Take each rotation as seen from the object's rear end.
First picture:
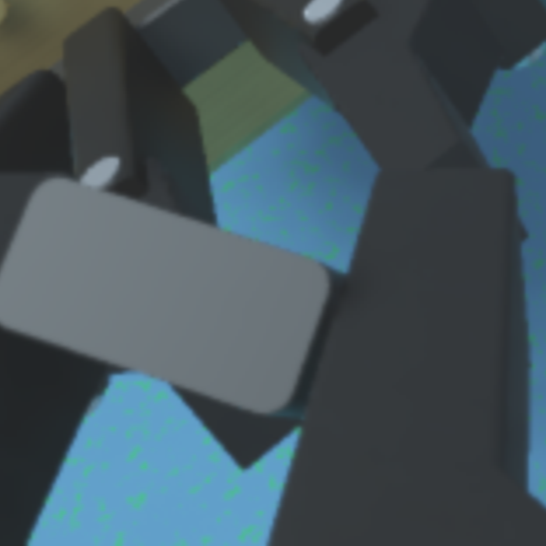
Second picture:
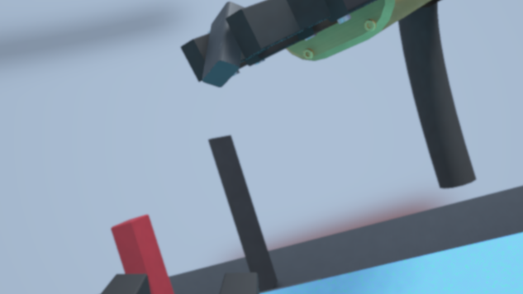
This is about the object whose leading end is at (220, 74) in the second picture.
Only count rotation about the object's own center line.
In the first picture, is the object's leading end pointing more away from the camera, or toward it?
away

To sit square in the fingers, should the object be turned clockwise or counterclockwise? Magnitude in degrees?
counterclockwise, 17°

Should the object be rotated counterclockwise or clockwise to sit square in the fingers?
counterclockwise
